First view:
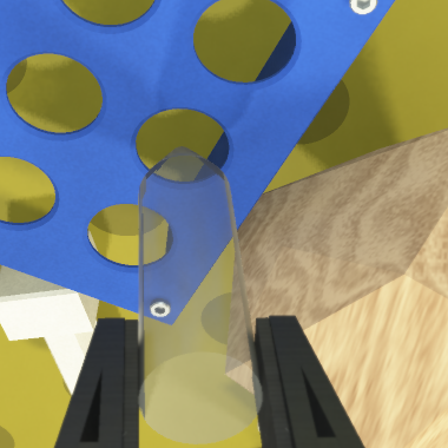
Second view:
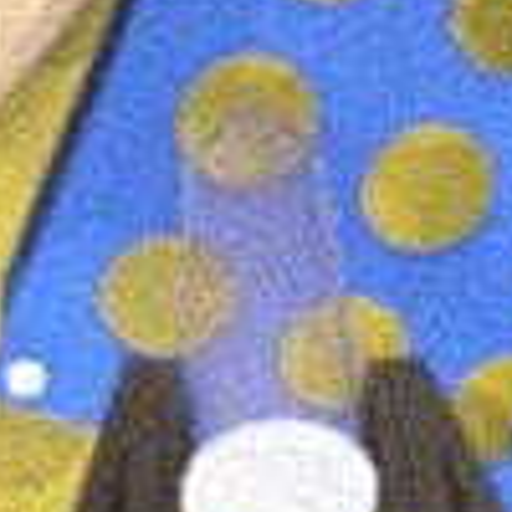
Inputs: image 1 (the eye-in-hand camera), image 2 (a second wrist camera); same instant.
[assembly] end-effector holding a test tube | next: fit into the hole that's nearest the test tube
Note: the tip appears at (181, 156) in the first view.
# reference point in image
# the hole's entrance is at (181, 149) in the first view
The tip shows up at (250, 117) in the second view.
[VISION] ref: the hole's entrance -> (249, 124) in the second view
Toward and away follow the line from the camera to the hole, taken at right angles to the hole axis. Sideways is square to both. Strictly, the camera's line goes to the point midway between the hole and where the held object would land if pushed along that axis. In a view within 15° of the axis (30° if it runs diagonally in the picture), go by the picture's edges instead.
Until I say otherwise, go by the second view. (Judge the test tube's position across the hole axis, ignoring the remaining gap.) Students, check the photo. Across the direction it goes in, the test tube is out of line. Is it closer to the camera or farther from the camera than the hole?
Closer
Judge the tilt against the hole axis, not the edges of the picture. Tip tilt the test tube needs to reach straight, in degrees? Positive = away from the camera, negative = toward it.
+7°
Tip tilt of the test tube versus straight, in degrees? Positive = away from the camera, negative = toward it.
-7°
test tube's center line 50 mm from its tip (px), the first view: (192, 301)
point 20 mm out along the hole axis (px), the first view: (175, 213)
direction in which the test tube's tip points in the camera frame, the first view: [-0.04, -0.55, 0.83]
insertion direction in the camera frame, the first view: [0.06, -0.68, 0.74]
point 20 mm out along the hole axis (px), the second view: (271, 179)
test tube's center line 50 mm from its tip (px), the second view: (268, 343)
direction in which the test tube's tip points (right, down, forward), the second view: [-0.04, -0.55, 0.83]
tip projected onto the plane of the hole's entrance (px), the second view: (249, 116)
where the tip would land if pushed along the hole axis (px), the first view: (181, 154)
